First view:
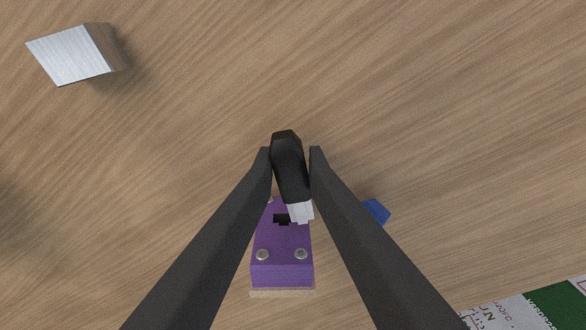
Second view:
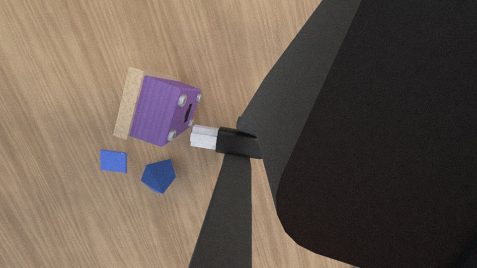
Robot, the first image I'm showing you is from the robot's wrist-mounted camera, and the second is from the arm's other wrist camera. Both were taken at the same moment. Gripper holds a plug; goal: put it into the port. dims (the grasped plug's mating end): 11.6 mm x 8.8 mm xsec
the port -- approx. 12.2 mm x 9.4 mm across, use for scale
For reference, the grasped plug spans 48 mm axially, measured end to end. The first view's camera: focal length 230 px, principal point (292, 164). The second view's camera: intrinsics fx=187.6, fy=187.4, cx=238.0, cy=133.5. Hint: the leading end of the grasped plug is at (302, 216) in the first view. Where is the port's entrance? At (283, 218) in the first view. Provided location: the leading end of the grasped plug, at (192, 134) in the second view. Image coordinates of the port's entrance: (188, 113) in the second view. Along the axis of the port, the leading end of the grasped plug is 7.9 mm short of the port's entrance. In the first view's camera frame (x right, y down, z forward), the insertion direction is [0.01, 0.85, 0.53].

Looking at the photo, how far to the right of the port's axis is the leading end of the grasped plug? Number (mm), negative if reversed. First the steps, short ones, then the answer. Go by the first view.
Tip at (302, 216), port at (283, 218)
Gap along the axis ≈ 7.9 mm
Pushed straight in, it lands at (302, 227)
Its miss has a component of 18.6 px to the right
Scale that way ≈ 1.82 px/mm
Offset = 18.6 / 1.82 = 10.2 mm
Answer: 10.2

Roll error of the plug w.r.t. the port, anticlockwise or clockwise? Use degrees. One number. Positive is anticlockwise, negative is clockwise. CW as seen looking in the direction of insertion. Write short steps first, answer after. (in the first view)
Across its tip, its midline runs from (291, 218) to (313, 214)
Matched to the port, that would run from (291, 218) to (313, 214)
So it's rolled about 0°
Answer: 0

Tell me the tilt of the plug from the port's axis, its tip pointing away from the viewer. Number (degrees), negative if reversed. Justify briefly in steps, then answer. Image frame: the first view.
Tip at (302, 216)
30 mm back along its center line: (290, 169)
If it were straight, that would be at (303, 167)
The difference has a component of 0.8 px toward the viewer
At about 1.2 px/mm, that's 0.8 / 1.2 = 0.7 mm
Its back end leans asin(0.7 / 30) = 1° that way, so its tip points away from the viewer
Answer: 1

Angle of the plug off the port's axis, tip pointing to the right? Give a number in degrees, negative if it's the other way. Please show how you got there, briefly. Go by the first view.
Tip at (302, 216)
30 mm back along its center line: (290, 169)
If it were straight, that would be at (303, 167)
The difference has a component of 13.0 px to the left
At about 2.22 px/mm, that's 13.0 / 2.22 = 5.9 mm
Its back end leans asin(5.9 / 30) = 11° that way, so its tip points to the right
Answer: 11

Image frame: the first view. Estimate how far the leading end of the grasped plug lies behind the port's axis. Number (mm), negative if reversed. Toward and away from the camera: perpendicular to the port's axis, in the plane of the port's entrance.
-6.9

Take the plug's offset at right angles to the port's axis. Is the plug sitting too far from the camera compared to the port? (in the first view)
No
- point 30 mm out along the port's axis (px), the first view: (282, 173)
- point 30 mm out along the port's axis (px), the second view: (233, 129)
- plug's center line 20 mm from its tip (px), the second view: (226, 140)
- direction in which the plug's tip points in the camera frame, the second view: [-0.99, -0.16, -0.02]
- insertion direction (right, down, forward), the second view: [-0.94, -0.34, -0.08]
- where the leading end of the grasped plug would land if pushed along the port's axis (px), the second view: (180, 130)

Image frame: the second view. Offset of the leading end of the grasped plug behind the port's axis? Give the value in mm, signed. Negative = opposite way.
-4.4

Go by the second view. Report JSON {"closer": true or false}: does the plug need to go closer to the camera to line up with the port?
{"closer": false}
